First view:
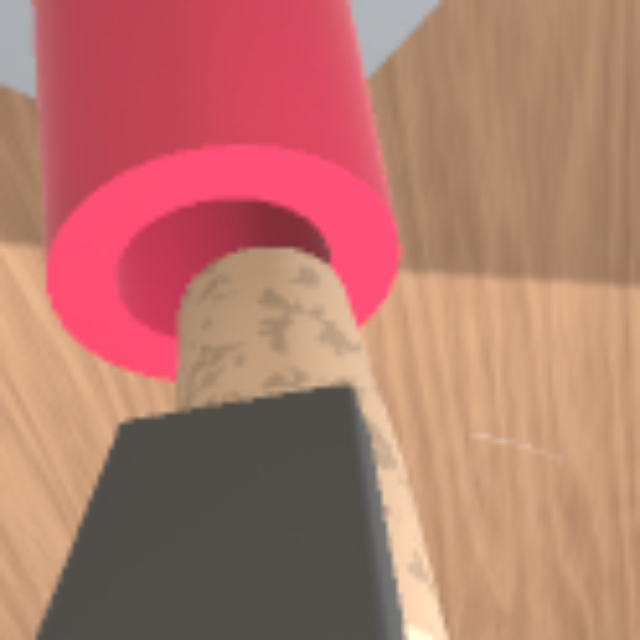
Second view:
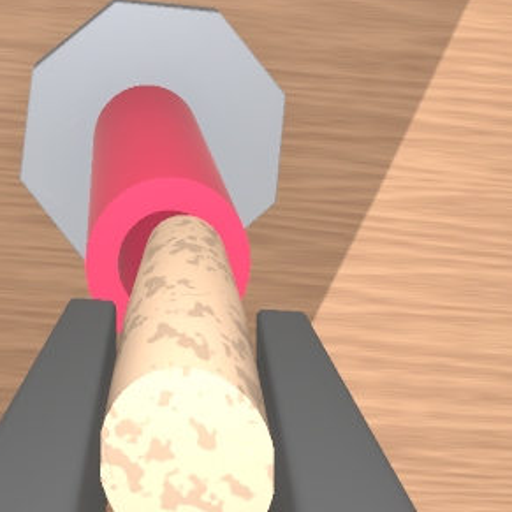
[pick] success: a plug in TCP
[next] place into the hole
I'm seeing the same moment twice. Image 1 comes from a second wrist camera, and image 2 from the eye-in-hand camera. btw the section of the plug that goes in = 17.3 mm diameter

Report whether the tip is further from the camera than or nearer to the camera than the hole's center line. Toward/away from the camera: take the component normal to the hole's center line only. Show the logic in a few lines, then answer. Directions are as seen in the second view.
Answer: The second view: tip at [185, 257], hole at [168, 262]
The first view: tip at [263, 311], hole at [223, 274]
Let g be the gap along the axis, d the offset away from the second view's camera, and s the offset to the right in the second view
s ≈ 3.0 mm
In the second view it looks -0.2 mm out along the axis: 0.51 g + 0.86 d - 0.02 s = -0.2
In the first view it looks 3.4 mm out along the axis: 0.76 g + 0.26 d + 0.6 s = 3.4
Solving: g = 2.7 mm, d = -1.8 mm
=> nearer
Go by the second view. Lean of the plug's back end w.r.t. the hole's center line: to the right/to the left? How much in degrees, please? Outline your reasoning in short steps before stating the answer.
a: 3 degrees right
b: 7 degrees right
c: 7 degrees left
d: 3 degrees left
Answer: Tip at [185, 257]
30 mm back along its center line: [185, 399]
If it were straight, that would be at [220, 407]
The difference has a component of 32.0 px to the left
At about 8.53 px/mm, that's 32.0 / 8.53 = 3.8 mm
Its back end leans asin(3.8 / 30) = 7° that way, so its tip points to the right
=> c
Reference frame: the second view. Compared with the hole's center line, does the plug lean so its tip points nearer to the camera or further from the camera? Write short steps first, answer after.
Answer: If it were straight, the plug would be seen about 30° from end-on
It's seen about 28° from end-on
Its back end leans 30 - 28 = 2° nearer to the camera, so its tip points further from the camera
=> further
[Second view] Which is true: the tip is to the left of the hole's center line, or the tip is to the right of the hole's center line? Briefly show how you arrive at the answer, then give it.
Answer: Tip at [185, 257], hole at [168, 262]
Gap along the axis ≈ 2.7 mm
Pushed straight in, it lands at [183, 248]
Its miss has a component of 17.3 px to the right
Scale that way ≈ 5.75 px/mm
Offset = 17.3 / 5.75 = 3.0 mm
=> right
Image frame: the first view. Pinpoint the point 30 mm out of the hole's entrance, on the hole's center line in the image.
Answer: [264, 591]
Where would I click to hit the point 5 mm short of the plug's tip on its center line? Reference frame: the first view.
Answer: [269, 354]
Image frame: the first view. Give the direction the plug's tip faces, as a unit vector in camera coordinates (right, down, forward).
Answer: [-0.09, -0.74, 0.66]
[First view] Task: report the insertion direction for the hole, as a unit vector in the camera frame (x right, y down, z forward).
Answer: [-0.10, -0.82, 0.56]
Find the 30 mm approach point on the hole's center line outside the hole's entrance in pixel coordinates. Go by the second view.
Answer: [194, 408]
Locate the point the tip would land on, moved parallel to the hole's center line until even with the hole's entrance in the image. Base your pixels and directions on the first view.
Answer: [259, 286]
